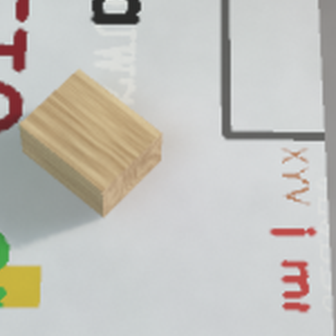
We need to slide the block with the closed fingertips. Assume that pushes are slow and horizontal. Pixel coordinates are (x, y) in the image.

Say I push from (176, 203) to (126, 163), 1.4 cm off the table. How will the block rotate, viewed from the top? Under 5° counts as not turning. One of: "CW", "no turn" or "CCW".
no turn
